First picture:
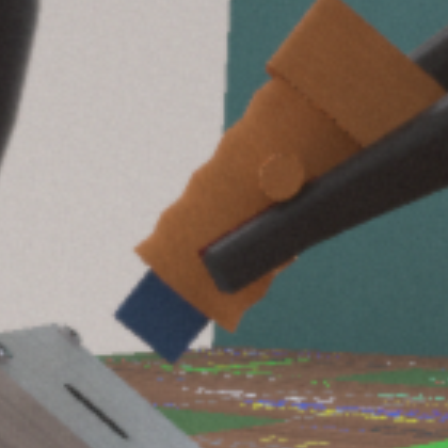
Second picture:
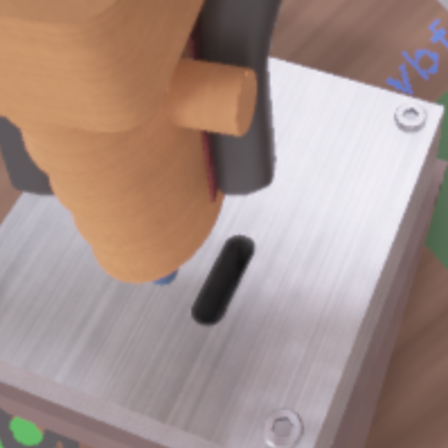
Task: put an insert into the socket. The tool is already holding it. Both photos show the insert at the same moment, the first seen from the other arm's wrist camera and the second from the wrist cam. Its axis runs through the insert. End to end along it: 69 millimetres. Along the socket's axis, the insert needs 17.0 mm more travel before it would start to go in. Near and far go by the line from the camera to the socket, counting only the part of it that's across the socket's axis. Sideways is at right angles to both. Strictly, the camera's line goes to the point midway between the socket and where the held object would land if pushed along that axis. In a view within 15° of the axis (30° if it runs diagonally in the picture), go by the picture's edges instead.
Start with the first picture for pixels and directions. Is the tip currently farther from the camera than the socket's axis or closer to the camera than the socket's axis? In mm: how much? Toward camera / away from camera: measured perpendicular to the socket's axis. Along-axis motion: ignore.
farther, 4.9 mm
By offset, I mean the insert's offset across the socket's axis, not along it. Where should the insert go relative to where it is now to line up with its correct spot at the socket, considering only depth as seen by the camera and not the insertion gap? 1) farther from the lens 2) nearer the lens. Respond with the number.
2
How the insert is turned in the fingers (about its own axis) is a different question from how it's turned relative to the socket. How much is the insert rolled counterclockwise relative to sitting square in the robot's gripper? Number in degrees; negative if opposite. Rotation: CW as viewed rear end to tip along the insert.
-11.1
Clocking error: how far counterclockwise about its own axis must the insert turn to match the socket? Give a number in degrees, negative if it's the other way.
-8.8
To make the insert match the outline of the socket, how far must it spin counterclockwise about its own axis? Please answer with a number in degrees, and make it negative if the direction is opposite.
-8.8
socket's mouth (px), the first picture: (96, 411)
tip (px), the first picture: (143, 339)
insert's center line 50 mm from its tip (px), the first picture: (311, 135)
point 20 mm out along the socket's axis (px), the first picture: (157, 337)
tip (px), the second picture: (176, 239)
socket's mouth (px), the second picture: (224, 278)
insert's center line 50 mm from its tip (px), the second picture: (87, 29)
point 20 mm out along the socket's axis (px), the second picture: (205, 226)
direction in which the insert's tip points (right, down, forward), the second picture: [0.00, 0.55, 0.84]
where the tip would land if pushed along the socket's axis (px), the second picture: (194, 282)
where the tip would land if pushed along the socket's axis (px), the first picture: (92, 401)
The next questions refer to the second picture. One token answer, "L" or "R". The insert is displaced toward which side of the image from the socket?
L
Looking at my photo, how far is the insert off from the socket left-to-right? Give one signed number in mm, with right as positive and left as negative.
-5.0 mm
